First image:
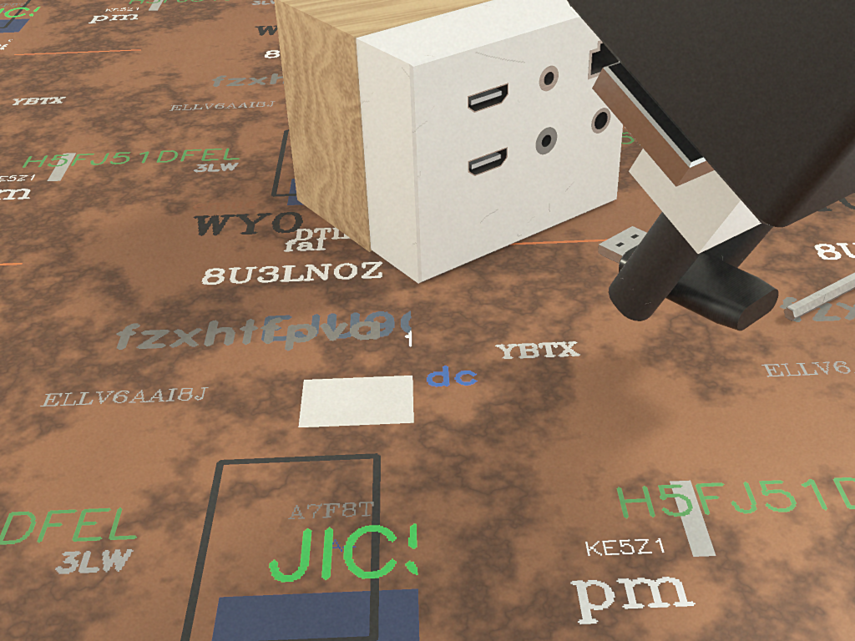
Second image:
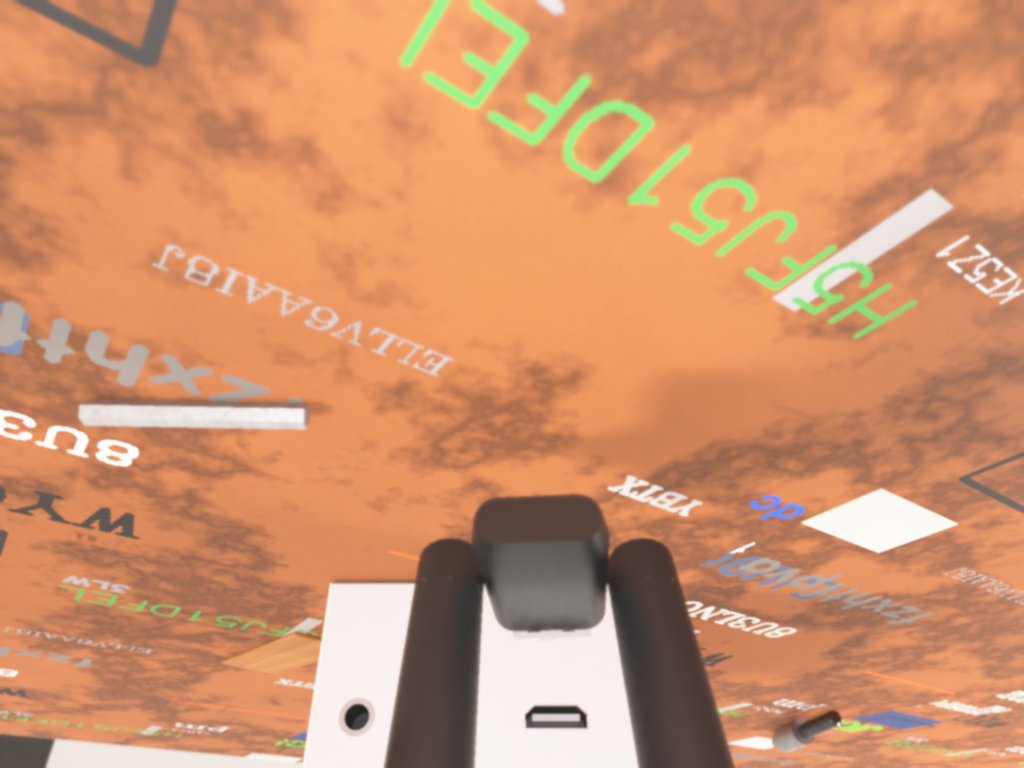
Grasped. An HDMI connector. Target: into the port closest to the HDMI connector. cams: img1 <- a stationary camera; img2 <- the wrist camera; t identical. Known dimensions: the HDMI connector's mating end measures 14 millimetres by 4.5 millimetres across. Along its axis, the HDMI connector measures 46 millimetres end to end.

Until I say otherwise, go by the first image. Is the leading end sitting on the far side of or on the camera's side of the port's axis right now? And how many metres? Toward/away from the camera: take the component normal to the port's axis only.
far side, 0.0059 m
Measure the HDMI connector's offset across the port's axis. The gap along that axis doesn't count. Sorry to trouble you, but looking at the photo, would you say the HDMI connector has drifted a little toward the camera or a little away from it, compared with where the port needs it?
away
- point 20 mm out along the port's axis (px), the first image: [531, 186]
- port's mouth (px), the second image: [556, 716]
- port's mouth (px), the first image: [487, 162]
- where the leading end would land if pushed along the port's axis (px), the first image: [495, 176]
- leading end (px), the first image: [614, 241]
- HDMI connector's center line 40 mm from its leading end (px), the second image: [539, 536]
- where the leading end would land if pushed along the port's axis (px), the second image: [542, 692]
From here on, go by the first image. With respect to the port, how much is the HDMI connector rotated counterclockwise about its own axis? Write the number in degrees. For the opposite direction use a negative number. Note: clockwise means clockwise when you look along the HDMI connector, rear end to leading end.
0
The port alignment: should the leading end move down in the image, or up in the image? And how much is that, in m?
up, 0.0024 m
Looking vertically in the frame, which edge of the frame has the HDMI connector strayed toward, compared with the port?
The bottom edge
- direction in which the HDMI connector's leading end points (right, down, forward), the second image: [0.09, 0.58, 0.81]
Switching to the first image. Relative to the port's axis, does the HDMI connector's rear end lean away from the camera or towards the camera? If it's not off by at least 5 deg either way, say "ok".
ok
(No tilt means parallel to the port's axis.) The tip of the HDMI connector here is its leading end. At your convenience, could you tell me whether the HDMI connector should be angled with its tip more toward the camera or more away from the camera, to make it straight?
Away
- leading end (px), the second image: [551, 625]
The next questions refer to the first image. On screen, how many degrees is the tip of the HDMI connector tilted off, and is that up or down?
3°, down
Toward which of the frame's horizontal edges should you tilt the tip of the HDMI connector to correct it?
Toward the top edge
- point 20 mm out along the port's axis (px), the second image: [560, 697]
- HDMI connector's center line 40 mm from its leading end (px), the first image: [738, 300]
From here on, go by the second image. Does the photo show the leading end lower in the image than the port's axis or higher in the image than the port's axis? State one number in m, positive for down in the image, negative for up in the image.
-0.0055
